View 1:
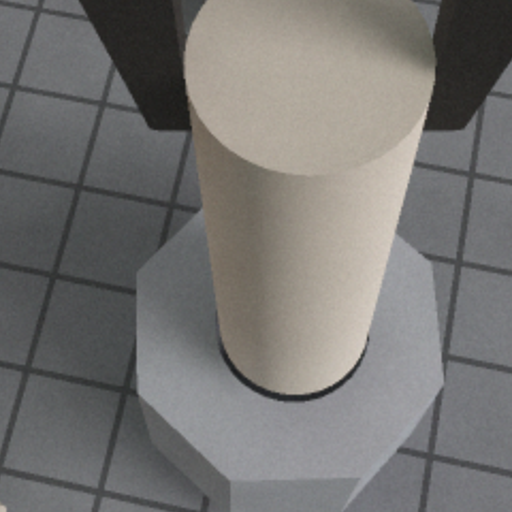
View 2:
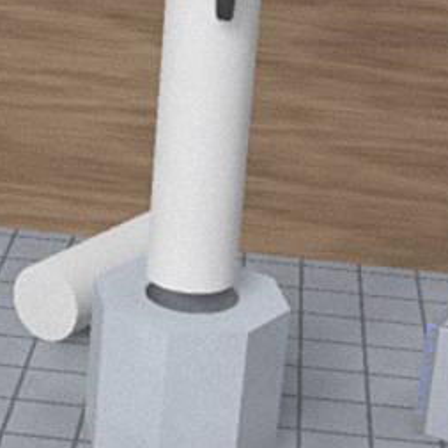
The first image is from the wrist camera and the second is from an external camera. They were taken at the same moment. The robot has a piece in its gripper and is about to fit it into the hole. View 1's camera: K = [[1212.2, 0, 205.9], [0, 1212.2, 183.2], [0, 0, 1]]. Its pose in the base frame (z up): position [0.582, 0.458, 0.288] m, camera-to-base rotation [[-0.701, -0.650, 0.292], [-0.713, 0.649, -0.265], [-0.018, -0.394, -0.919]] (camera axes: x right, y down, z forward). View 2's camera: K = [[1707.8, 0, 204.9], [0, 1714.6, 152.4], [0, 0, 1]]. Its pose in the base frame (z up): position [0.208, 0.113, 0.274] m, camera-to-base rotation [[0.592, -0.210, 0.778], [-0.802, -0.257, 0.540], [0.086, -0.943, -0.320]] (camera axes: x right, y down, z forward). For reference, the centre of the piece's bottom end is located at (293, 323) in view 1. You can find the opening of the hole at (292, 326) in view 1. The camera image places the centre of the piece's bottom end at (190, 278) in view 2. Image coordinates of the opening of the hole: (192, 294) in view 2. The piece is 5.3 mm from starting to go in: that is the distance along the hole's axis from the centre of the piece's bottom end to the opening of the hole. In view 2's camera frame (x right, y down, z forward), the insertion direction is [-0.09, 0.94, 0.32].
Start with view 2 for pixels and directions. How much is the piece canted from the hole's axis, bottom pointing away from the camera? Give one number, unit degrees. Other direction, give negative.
-2

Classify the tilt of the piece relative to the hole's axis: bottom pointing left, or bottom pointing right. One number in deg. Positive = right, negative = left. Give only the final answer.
1

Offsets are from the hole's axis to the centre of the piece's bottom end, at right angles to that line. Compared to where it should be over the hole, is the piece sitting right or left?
left

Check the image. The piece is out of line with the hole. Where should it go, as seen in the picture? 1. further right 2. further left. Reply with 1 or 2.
1

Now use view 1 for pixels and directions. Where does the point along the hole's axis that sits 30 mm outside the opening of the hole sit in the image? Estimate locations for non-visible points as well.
(300, 277)

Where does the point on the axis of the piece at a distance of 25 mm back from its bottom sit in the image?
(296, 282)

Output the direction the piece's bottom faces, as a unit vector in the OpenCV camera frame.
[0.05, 0.39, 0.92]

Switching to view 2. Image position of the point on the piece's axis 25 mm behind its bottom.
(196, 204)

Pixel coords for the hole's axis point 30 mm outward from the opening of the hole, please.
(200, 206)

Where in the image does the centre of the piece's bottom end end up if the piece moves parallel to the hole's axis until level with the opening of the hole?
(189, 294)

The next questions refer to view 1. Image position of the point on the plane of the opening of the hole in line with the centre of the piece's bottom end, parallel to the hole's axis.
(292, 330)
